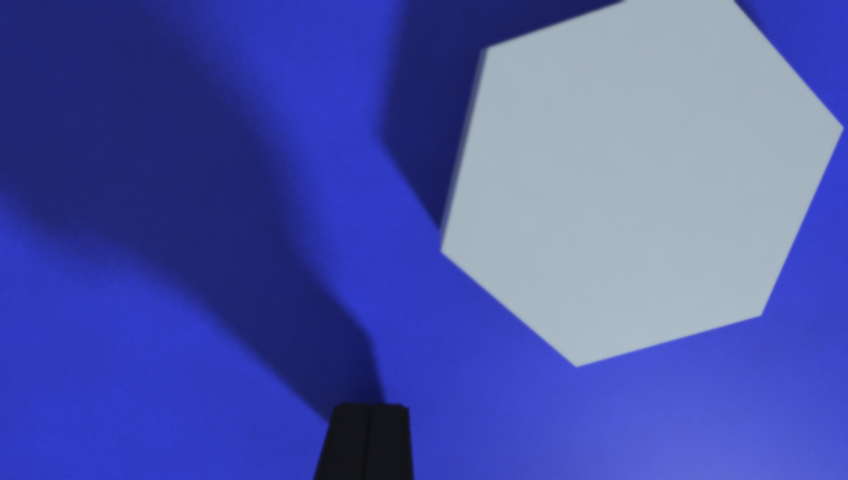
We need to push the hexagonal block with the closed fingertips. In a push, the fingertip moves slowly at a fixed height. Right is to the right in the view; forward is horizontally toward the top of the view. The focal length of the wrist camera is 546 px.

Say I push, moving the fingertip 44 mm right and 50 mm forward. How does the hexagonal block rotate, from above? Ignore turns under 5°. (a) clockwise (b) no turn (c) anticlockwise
b

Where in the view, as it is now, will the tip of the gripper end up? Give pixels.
[600, 204]

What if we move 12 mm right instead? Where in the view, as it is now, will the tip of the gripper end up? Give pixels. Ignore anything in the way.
[428, 432]
